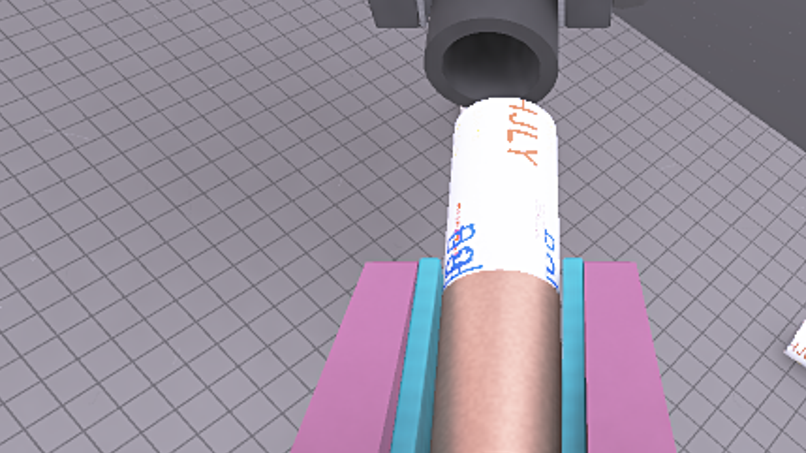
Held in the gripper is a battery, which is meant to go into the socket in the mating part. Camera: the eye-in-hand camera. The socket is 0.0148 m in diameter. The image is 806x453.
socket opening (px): [491, 68]
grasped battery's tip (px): [505, 131]
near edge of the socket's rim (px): [493, 32]
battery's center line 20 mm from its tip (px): [502, 248]
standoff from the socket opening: 12.1 mm
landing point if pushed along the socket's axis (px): [509, 69]
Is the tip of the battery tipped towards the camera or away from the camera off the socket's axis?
away
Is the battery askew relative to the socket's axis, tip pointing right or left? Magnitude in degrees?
1.1 degrees left
